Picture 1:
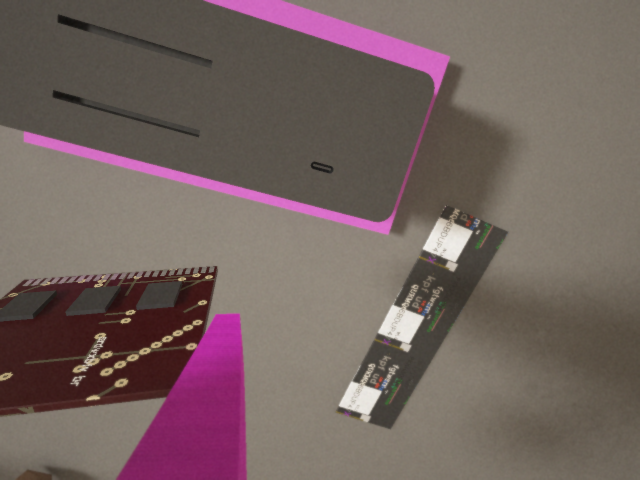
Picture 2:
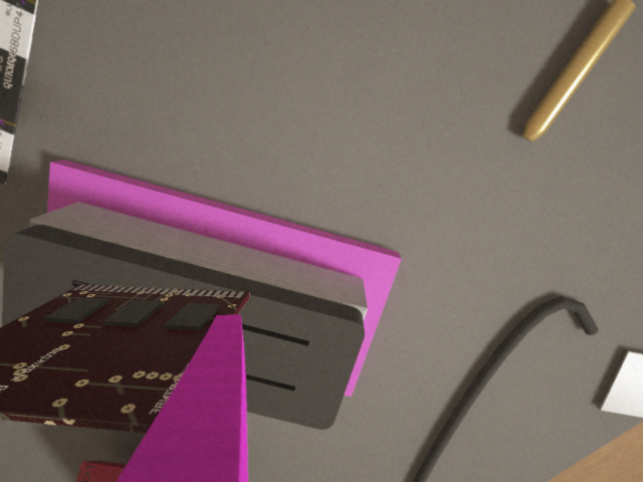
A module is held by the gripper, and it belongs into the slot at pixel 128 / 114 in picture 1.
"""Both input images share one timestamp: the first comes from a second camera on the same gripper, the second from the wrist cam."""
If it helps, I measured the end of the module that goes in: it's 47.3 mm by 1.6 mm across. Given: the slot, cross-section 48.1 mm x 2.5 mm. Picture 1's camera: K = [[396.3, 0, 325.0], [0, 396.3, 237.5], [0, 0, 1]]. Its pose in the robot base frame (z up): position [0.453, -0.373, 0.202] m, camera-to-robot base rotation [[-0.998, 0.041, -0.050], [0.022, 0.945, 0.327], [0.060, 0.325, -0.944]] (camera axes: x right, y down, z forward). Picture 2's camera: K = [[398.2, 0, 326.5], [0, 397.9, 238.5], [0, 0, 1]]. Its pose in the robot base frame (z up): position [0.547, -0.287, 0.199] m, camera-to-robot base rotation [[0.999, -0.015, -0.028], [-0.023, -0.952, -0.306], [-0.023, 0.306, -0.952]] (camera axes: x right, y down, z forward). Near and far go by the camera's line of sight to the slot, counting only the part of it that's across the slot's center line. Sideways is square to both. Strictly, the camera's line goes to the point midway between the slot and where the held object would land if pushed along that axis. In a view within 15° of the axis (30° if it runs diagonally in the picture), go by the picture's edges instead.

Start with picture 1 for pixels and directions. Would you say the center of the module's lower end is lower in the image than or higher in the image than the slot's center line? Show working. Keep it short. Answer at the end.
Leading end at [124, 275], slot at [128, 114]
Gap along the axis ≈ 46.4 mm
Pushed straight in, it lands at [176, 223]
Its miss has a component of 119.8 px toward the bottom of the picture
Scale that way ≈ 2.99 px/mm
Offset = 119.8 / 2.99 = 40.1 mm
Answer: lower
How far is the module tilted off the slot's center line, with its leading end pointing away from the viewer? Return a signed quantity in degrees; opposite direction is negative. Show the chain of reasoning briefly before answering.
Leading end at [124, 275]
30 mm back along its center line: [76, 342]
If it were straight, that would be at [58, 340]
The difference has a component of 12.3 px toward the viewer
At about 4.93 px/mm, that's 12.3 / 4.93 = 2.5 mm
Its tail end leans asin(2.5 / 30) = 5° that way, so its leading end points away from the viewer
Answer: +5
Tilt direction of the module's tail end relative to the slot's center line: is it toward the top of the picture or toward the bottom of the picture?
down
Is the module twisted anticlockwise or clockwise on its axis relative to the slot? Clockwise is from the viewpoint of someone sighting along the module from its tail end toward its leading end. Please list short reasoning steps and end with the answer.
Across its leading end, its midline runs from [27, 282] to [216, 268]
Matched to the slot, that would run from [24, 258] to [215, 290]
So it's rolled about 16° anticlockwise
Answer: anticlockwise
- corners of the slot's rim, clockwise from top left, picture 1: [52, 89], [200, 130], [198, 137], [52, 97]
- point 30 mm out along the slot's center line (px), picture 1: [81, 117]
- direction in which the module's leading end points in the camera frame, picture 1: [-0.16, -0.35, 0.92]
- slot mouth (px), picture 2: [251, 328]
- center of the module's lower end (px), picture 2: [163, 290]
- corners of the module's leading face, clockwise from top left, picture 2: [82, 284], [248, 291], [249, 297], [83, 289]
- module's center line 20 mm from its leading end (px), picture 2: [116, 327]
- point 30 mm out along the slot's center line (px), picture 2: [233, 375]
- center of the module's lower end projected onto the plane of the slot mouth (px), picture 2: [214, 237]
